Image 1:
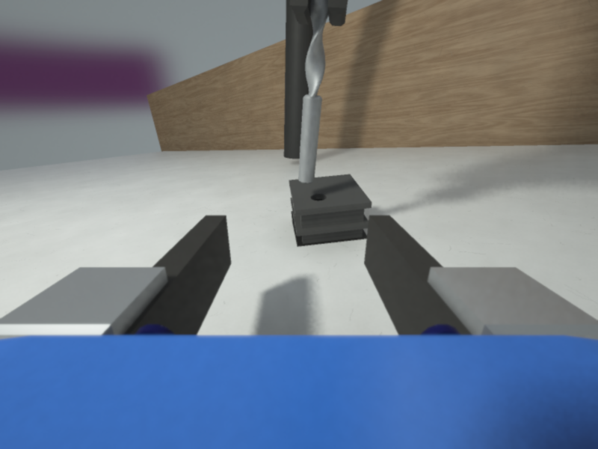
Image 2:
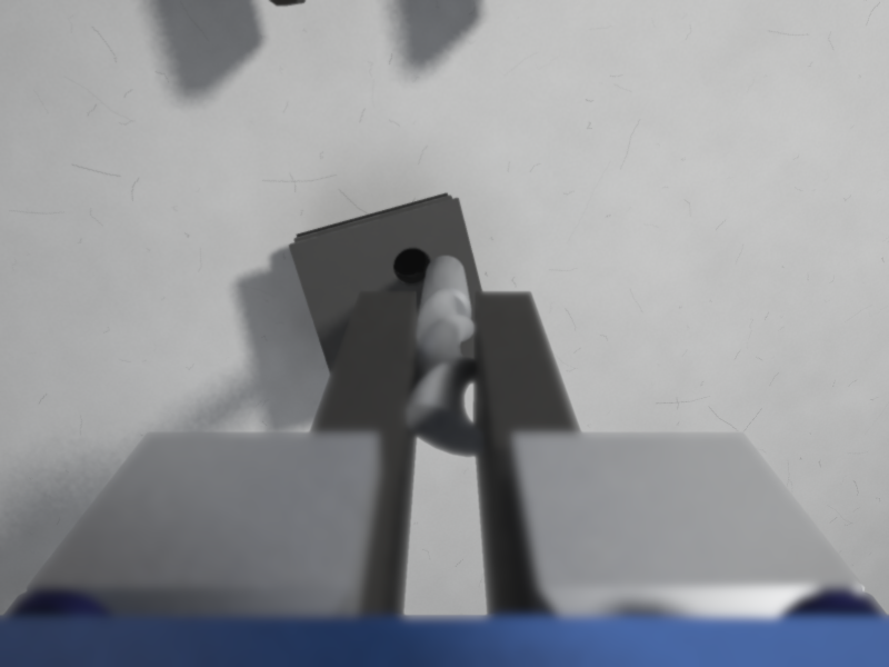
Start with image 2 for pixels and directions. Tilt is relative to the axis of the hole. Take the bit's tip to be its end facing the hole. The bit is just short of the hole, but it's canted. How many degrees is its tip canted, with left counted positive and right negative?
-7°

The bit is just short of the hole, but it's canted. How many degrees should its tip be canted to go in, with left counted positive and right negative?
+7°

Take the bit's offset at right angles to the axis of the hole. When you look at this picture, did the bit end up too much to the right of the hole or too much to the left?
right

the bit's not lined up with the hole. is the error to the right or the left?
to the right
